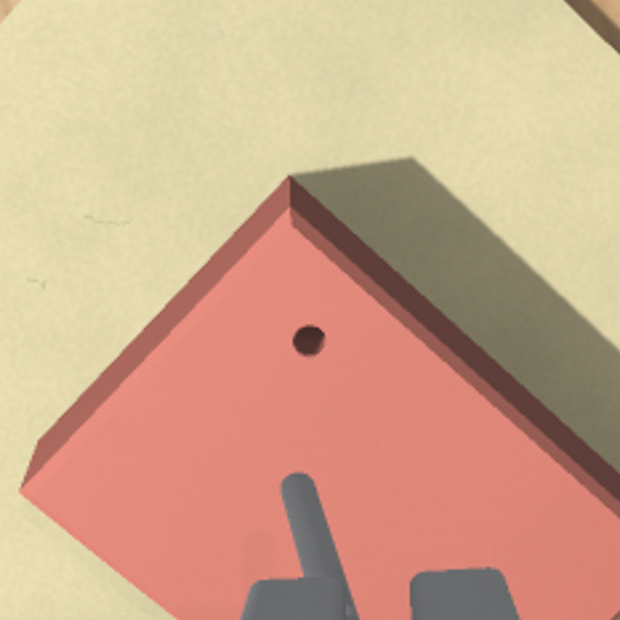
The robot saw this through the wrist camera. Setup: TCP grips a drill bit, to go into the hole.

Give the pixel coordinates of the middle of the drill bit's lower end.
[297, 487]
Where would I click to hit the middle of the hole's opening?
[310, 341]
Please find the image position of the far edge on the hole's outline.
[310, 356]
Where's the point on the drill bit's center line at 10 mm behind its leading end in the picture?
[311, 533]
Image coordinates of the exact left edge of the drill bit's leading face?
[279, 488]
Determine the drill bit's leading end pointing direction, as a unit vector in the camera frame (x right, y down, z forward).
[-0.11, -0.24, 0.96]
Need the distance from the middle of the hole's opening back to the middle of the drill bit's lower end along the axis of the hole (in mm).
30.8
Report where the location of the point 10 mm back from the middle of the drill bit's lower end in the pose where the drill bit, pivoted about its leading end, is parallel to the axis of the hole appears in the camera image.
[298, 535]
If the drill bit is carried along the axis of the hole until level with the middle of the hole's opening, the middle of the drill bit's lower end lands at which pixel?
[293, 371]
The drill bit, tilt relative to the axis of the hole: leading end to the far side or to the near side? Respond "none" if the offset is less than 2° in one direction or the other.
none
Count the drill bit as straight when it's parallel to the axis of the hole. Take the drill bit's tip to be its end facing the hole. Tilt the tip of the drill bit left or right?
Right
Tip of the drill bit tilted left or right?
Left
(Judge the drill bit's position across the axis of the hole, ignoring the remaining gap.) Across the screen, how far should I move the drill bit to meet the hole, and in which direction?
2.0 mm to the right
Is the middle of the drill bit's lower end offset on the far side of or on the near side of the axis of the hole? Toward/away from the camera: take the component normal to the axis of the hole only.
far side
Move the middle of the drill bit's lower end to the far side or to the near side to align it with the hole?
near side
